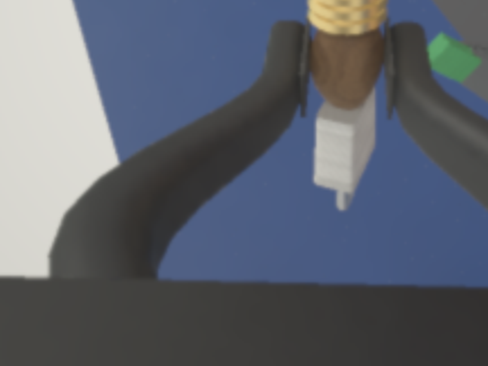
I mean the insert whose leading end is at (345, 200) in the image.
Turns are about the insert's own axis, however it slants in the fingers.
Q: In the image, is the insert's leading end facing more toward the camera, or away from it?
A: away

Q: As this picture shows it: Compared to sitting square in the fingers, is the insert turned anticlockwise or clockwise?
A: clockwise

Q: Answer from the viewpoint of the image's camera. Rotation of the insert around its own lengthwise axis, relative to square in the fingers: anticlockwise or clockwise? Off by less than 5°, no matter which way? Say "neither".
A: clockwise
